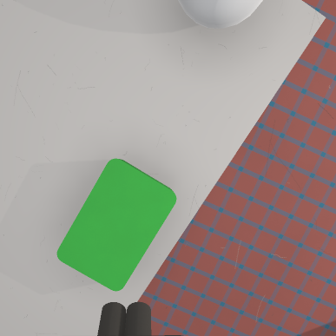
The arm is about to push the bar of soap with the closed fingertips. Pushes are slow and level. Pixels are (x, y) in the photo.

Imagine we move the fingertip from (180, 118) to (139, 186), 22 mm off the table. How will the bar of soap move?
It slides along with almost no turn.
